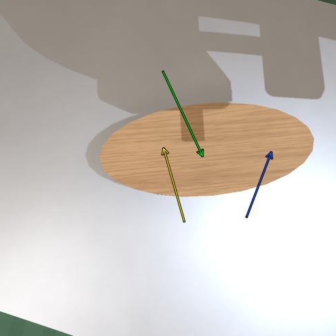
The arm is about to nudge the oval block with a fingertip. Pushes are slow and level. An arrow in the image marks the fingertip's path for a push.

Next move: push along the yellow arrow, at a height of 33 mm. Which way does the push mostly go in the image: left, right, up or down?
up

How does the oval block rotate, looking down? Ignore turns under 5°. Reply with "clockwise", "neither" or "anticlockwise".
clockwise
